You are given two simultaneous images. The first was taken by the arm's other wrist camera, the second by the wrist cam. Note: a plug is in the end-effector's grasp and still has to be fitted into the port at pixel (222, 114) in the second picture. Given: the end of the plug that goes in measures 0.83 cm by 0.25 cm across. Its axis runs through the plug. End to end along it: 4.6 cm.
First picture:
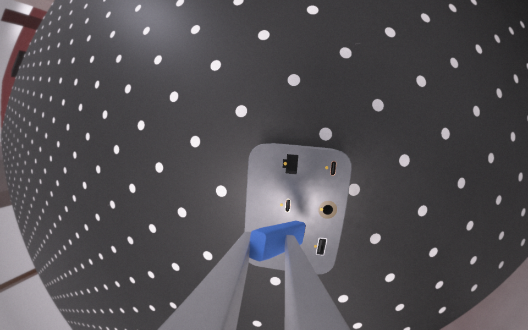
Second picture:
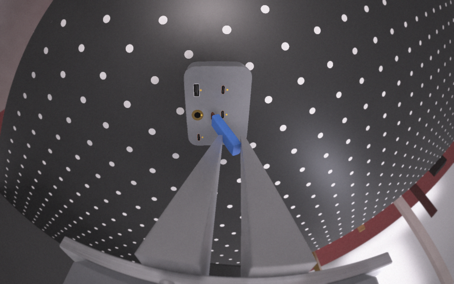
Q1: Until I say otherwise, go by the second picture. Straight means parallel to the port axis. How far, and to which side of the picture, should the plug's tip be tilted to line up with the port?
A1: 20° to the right
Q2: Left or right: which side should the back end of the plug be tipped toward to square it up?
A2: Left
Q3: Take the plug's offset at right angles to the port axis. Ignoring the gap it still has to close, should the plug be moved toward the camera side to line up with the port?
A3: No
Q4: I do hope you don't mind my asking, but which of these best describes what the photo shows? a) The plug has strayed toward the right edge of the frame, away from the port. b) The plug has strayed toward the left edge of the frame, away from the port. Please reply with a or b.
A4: b
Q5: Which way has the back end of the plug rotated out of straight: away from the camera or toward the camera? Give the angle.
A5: Away from the camera, 15°
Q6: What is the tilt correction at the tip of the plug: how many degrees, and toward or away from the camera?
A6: 15° away from the camera
